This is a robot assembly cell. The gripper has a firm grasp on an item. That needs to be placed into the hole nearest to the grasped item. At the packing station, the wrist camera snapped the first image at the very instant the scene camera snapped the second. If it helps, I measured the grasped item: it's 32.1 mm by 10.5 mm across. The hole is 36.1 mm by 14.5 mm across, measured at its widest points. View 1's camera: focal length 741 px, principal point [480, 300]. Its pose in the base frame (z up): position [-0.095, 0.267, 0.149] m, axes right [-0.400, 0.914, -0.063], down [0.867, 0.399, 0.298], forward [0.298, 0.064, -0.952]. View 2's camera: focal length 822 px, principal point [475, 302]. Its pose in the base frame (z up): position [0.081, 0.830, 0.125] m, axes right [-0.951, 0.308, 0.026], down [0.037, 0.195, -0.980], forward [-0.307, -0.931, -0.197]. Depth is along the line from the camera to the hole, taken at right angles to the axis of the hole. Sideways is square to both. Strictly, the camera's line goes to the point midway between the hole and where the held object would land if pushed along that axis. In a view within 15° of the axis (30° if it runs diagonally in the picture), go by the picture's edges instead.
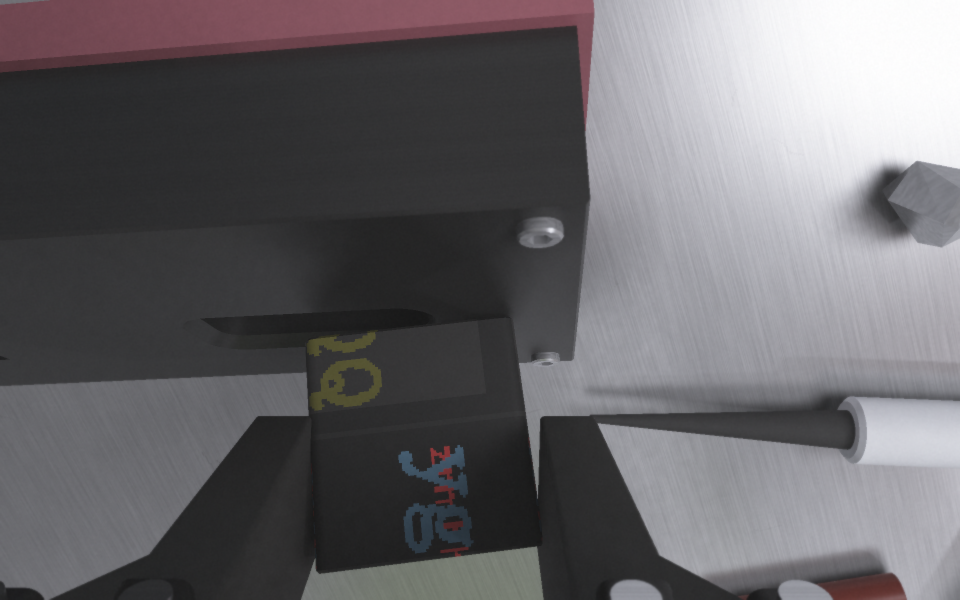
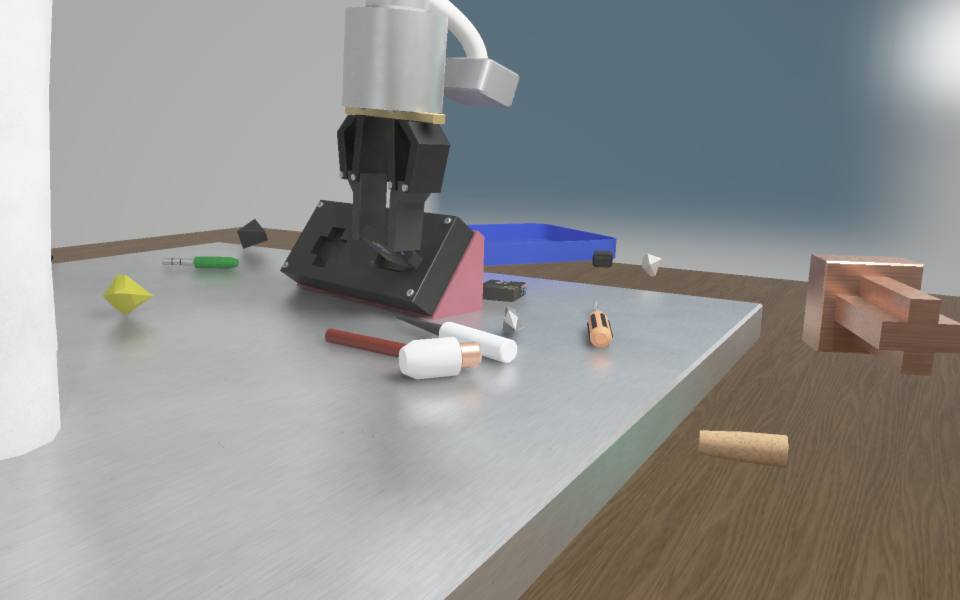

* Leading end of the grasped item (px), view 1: [411, 334]
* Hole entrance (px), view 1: [315, 330]
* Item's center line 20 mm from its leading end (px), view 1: [423, 462]
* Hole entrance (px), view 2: [391, 258]
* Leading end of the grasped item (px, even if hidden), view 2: [404, 259]
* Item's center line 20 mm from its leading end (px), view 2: [388, 245]
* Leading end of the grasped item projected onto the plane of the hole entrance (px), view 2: [406, 260]
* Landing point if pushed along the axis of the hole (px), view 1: [411, 324]
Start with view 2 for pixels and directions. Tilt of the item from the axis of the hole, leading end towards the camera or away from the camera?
Away
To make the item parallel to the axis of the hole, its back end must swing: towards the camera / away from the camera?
Away
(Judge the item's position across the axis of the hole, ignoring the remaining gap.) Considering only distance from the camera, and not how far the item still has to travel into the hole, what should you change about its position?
Move it farther from the camera
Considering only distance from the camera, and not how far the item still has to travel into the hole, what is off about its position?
It is too close to the camera
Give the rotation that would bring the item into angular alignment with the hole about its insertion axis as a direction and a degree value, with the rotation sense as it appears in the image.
anticlockwise 6 deg
